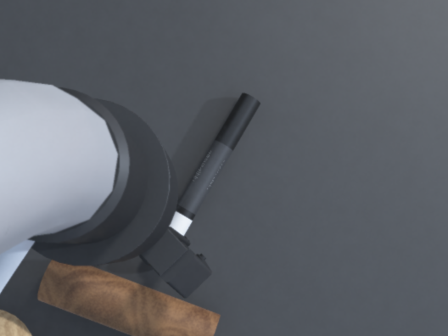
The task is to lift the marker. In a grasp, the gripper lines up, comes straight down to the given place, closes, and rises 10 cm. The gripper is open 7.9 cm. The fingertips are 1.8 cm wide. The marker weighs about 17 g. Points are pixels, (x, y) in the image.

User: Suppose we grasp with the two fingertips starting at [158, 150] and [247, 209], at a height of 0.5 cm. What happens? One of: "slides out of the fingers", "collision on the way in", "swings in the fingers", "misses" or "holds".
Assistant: holds
